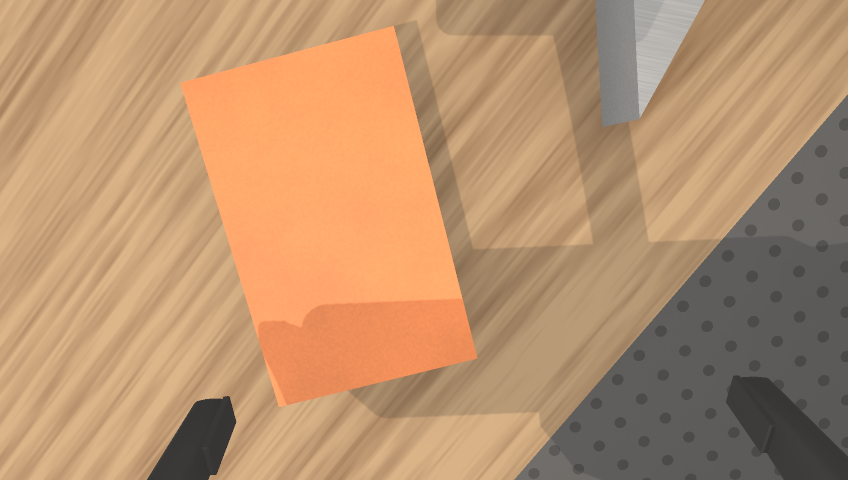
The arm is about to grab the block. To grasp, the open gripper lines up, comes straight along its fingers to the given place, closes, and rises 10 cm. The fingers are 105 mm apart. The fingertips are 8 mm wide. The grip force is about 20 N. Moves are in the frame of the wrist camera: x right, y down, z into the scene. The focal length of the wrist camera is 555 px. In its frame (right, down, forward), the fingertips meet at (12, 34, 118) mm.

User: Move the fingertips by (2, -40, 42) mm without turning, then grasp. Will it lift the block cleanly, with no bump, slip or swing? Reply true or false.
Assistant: false

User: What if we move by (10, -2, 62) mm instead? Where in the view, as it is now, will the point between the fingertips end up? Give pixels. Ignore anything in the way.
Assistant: (490, 337)

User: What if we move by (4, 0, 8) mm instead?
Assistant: (493, 388)
